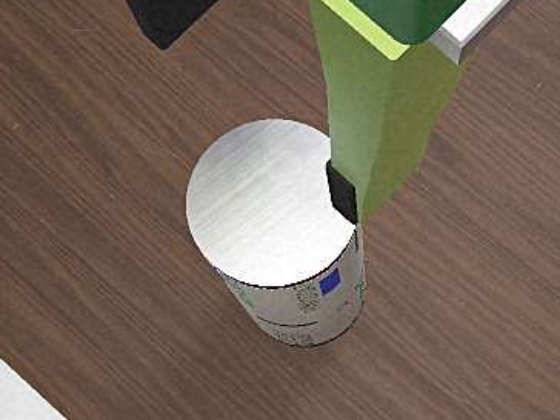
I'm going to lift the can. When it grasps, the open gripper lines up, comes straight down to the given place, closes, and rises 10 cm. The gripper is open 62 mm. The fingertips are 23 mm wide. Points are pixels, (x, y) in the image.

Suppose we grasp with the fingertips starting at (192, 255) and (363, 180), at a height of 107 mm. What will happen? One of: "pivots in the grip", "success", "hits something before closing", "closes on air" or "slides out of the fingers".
success
